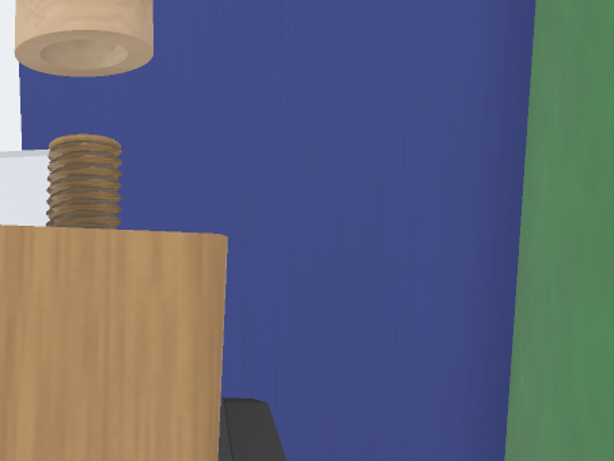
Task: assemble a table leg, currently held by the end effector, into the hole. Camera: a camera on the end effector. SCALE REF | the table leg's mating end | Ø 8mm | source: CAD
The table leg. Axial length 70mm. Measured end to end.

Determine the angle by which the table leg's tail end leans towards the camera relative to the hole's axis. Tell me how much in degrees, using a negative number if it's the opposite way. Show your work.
If it were straight, the table leg would be seen about 75° from end-on
It's seen about 72° from end-on
Its tail end leans 75 - 72 = 3° towards the camera, so its tip points away from the camera
Answer: 3
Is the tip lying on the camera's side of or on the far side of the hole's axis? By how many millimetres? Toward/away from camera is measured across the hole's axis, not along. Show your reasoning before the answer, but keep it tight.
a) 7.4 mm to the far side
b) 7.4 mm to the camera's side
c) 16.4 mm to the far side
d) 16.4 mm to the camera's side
Tip at [85, 144], hole at [83, 54]
Gap along the axis ≈ 7.5 mm
Pushed straight in, it lands at [85, 77]
Its miss has a component of 23.1 px away from the camera
Scale that way ≈ 3.13 px/mm
Offset = 23.1 / 3.13 = 7.4 mm
Answer: a
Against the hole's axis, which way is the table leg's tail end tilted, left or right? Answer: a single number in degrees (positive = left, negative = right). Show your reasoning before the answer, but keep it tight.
Tip at [85, 144]
30 mm back along its center line: [79, 434]
If it were straight, that would be at [84, 434]
The difference has a component of 4.9 px left
At about 10.09 px/mm, that's 4.9 / 10.09 = 0.5 mm
Its tail end leans asin(0.5 / 30) = 1° that way, so its tip points right
Answer: 1
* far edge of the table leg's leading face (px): [84, 155]
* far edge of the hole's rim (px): [83, 69]
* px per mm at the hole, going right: 9.8
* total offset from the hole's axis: 7.4 mm
